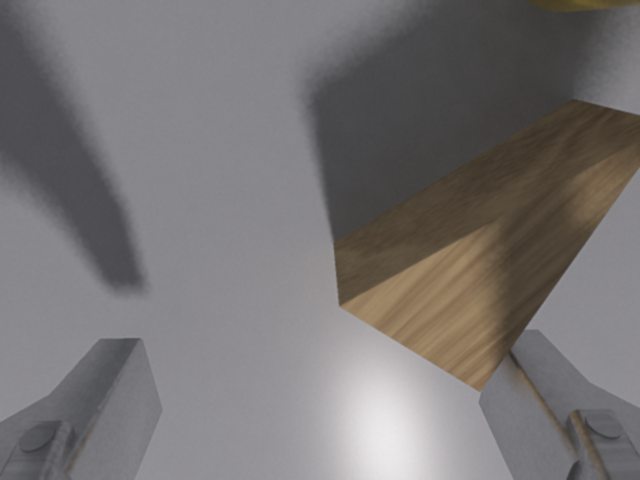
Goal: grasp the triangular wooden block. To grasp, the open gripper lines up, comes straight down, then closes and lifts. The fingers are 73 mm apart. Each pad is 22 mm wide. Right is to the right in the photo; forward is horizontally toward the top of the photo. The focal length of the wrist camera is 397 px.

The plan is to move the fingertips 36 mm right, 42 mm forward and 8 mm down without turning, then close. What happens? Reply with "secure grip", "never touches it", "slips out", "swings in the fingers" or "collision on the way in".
secure grip
